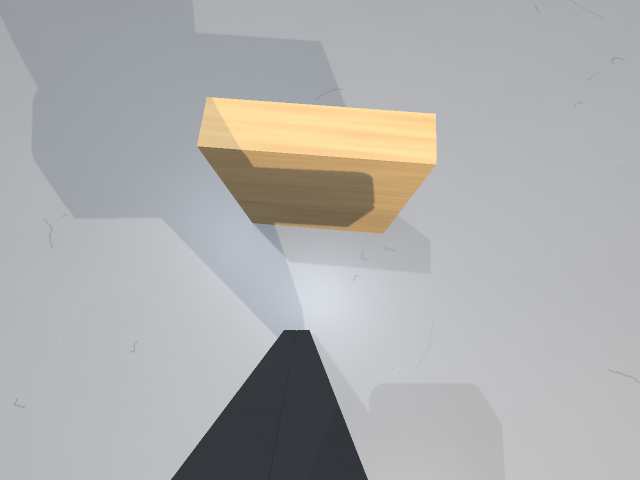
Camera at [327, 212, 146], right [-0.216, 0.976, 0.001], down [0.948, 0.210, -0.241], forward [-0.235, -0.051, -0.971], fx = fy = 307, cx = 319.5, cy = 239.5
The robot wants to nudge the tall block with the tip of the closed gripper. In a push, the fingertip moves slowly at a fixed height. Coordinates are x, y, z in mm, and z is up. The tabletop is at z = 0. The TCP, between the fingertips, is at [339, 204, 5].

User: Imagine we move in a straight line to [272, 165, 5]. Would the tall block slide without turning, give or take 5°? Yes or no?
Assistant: No
